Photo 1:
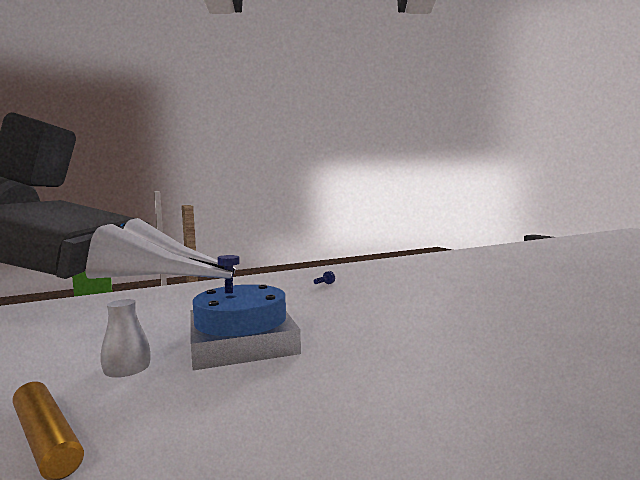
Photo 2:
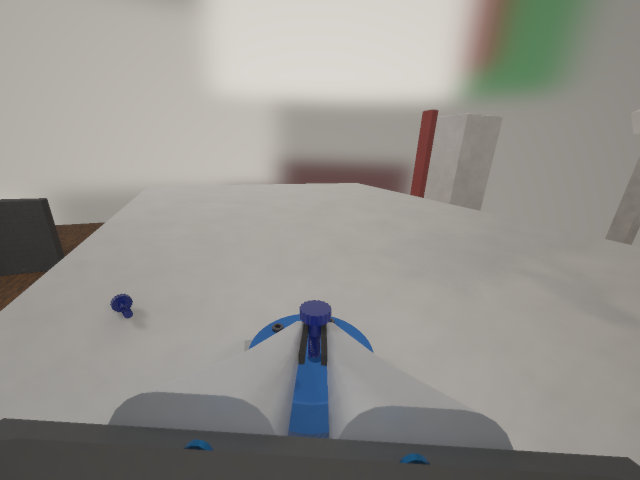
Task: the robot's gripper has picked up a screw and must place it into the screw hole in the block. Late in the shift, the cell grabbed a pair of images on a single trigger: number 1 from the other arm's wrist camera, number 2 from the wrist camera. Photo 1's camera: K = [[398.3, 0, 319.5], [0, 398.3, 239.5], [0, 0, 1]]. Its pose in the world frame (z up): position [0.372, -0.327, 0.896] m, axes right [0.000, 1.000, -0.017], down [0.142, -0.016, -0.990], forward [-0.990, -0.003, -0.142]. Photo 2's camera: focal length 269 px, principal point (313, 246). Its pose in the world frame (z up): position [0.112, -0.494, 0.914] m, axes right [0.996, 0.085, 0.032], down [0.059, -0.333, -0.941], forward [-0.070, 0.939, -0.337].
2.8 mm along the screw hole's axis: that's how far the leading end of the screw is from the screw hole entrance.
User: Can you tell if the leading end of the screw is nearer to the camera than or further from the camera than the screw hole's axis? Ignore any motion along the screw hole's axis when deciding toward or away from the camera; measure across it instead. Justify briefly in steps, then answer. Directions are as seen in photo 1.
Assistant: Photo 1: bottom at (228, 292), screw hole at (230, 296)
Photo 2: bottom at (313, 354), screw hole at (315, 357)
Let g be the gap along the axis, d the offset away from photo 1's camera, and s the offset to the right in photo 1
s ≈ -1.2 mm
In photo 1 it looks 3.0 mm out along the axis: 0.96 g + 0.27 d = 3.0
In photo 2 it looks -0.8 mm across the axis (right is positive): -0.98 d - 0.18 s = -0.8
Solving: g = 2.8 mm, d = 1.0 mm
Final answer: further
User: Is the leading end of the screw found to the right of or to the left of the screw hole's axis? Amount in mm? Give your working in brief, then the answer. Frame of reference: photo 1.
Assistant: Bottom at (228, 292), screw hole at (230, 296)
Gap along the axis ≈ 2.8 mm
Pushed straight in, it lands at (229, 296)
Its miss has a component of 1.8 px to the left
Scale that way ≈ 1.49 px/mm
Offset = 1.8 / 1.49 = 1.2 mm
Final answer: left, 1.2 mm
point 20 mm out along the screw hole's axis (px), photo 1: (229, 268)
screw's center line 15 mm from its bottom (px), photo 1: (228, 271)
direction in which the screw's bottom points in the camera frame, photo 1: [-0.02, 0.99, 0.14]
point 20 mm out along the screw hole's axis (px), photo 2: (316, 322)
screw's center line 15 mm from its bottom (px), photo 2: (314, 327)
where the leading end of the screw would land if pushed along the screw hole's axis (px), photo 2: (313, 359)
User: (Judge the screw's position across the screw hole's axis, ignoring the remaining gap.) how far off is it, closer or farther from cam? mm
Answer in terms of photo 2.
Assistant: closer, 1.4 mm
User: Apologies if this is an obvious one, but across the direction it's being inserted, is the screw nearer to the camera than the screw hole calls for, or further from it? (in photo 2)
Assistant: nearer
